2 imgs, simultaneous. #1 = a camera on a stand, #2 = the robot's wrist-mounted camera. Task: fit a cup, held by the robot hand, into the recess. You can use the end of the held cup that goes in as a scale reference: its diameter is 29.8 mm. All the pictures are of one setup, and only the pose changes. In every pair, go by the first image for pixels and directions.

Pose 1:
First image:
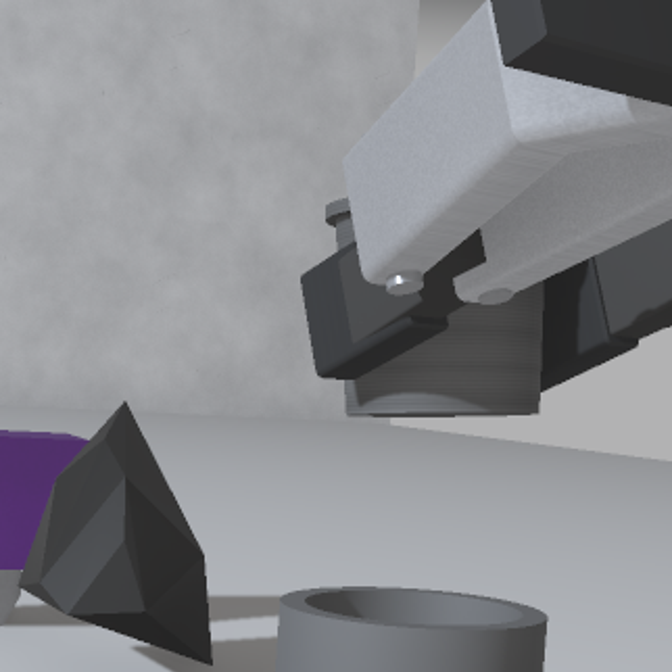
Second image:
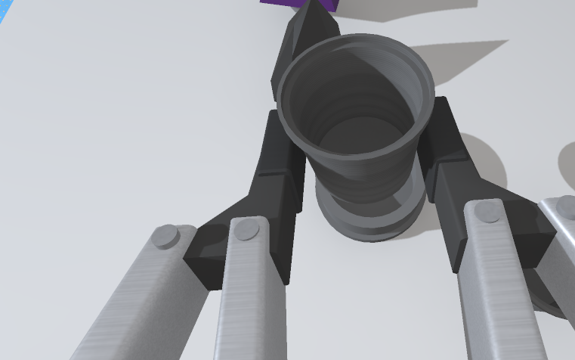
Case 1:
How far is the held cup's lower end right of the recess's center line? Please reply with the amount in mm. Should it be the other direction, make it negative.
2.3
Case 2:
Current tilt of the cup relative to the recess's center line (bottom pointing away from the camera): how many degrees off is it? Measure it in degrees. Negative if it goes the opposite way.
-3.1
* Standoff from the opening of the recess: 31.1 mm

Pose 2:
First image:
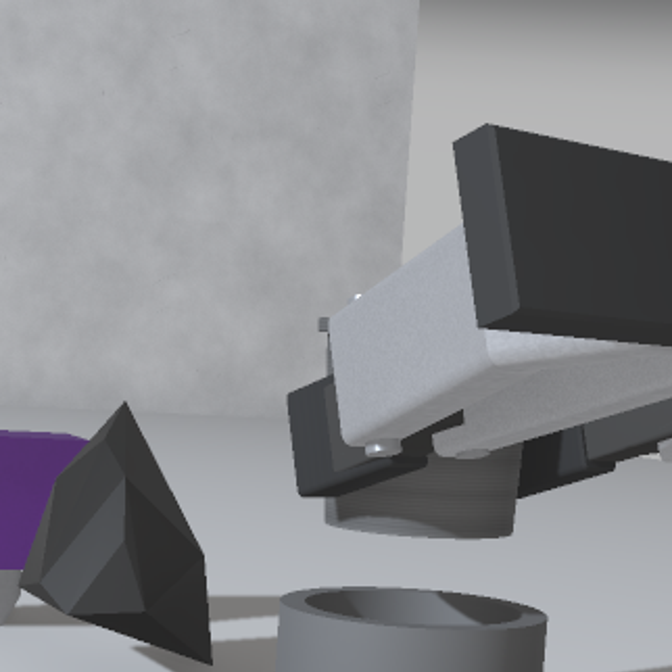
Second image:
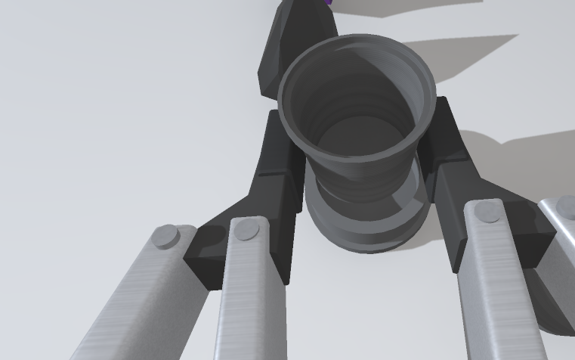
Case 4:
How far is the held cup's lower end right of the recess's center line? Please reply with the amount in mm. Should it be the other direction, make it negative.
-0.2
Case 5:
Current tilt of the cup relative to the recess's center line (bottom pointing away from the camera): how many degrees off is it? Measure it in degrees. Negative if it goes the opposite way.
0.2
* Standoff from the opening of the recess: 13.0 mm

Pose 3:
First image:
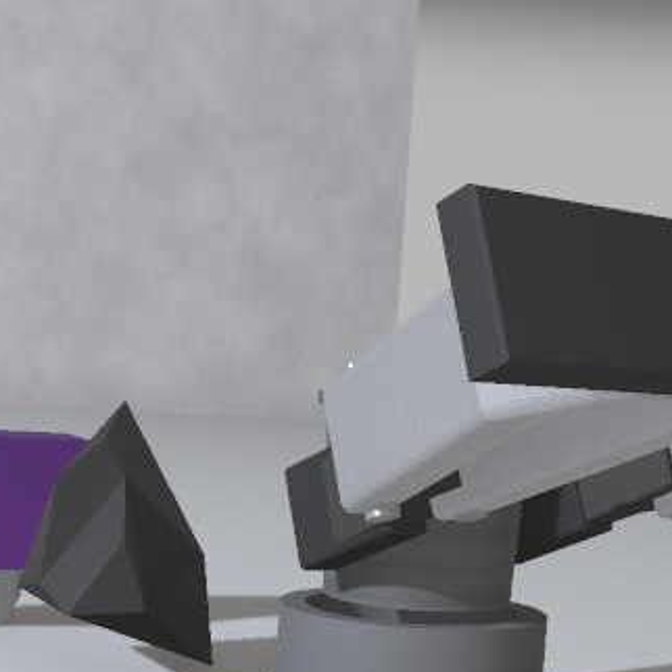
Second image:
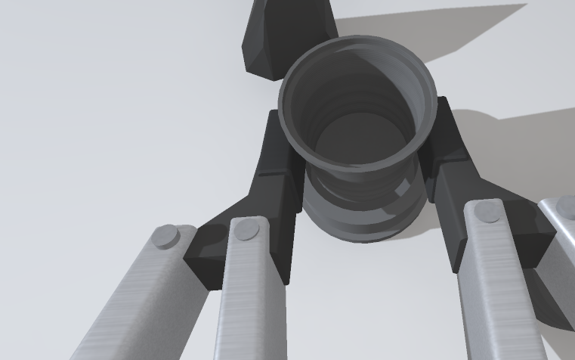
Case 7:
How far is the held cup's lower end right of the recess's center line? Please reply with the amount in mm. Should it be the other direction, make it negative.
0.3
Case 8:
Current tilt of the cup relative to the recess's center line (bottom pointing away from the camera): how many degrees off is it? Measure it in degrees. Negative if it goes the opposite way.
0.0
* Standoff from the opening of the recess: 1.7 mm

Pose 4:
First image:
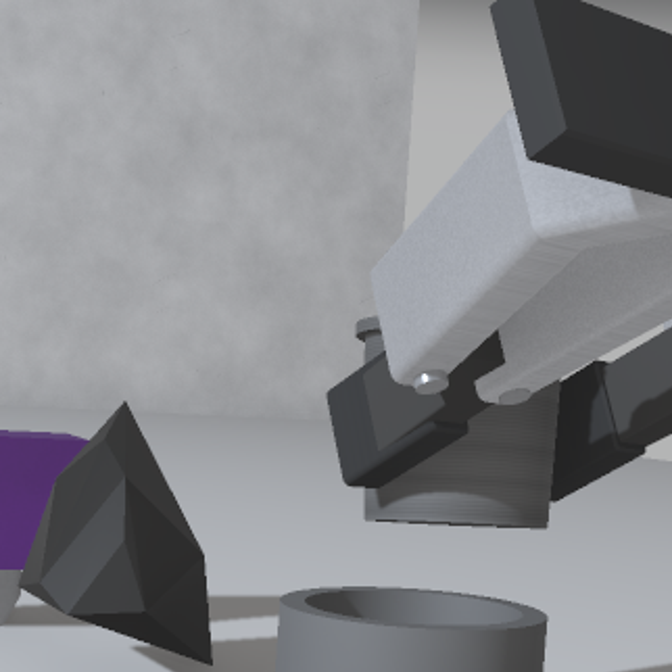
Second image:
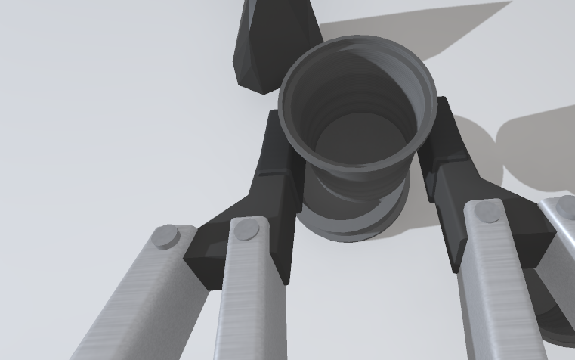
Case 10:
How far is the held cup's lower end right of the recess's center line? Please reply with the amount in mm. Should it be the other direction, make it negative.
5.7
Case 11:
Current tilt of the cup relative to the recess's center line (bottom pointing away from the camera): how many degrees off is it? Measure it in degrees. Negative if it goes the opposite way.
-6.4
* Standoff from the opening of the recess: 13.3 mm
